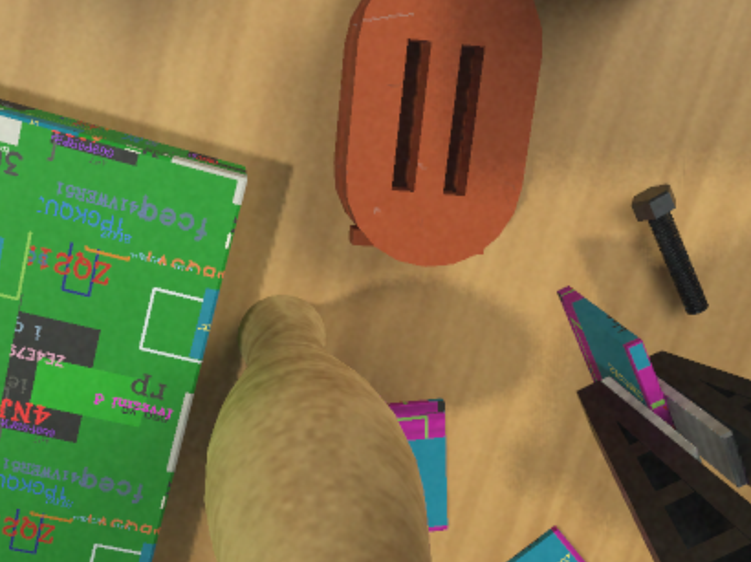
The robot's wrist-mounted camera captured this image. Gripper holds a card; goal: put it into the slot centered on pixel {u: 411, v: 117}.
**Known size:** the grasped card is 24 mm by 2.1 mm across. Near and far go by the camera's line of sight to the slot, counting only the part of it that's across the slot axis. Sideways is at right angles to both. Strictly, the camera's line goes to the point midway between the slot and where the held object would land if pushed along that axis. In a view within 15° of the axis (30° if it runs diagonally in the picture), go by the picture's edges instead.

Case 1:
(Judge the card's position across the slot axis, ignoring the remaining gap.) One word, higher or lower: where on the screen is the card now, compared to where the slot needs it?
lower

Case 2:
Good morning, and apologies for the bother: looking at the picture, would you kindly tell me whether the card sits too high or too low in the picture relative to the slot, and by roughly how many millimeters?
Too low, by 21 mm

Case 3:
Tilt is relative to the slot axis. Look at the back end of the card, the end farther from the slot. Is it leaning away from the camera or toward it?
Toward it

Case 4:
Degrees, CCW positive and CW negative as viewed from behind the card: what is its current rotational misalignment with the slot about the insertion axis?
31°

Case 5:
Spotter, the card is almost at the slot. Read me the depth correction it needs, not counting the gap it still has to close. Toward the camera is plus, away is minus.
+38 mm

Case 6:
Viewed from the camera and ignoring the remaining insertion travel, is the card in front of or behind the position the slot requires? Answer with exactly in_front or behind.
behind

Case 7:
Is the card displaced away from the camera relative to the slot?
Yes
